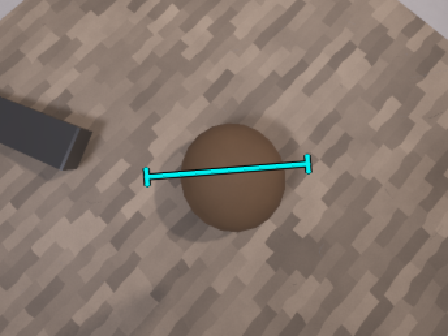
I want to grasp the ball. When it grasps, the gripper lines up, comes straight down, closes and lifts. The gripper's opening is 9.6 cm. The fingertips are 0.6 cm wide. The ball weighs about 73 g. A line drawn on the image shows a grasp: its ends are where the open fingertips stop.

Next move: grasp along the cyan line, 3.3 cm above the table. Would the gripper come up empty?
No
